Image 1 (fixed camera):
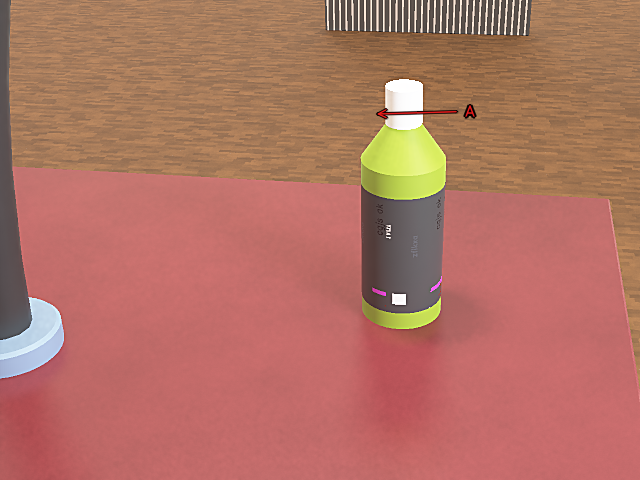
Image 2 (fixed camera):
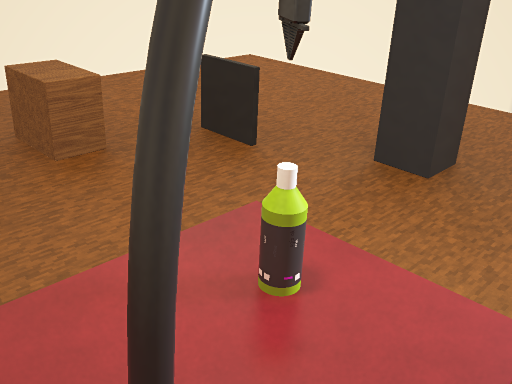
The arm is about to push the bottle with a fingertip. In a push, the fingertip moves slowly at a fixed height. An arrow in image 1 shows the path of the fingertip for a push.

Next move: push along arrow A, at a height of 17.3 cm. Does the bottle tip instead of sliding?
Yes

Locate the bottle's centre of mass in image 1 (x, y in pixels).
[402, 223]
